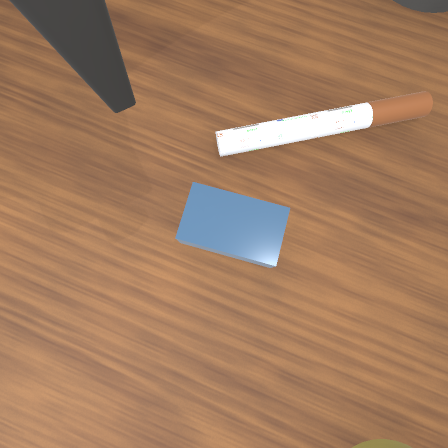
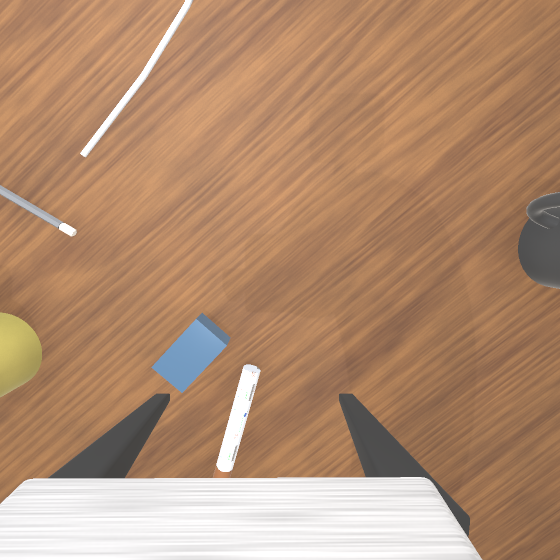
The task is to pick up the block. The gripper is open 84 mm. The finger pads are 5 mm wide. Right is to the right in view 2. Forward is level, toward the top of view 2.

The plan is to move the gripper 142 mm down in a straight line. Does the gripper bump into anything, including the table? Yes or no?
Yes
